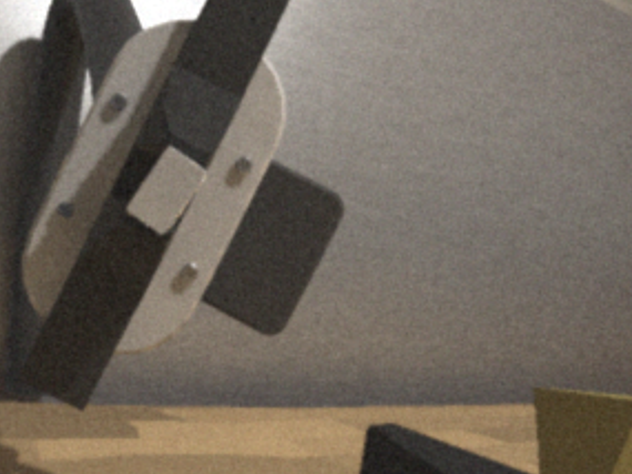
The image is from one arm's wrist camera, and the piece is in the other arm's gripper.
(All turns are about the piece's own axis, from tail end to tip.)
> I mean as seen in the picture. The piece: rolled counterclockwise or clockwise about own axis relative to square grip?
clockwise
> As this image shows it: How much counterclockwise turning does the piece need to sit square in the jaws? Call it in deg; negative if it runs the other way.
8
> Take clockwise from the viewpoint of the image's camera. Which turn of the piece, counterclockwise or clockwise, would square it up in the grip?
counterclockwise
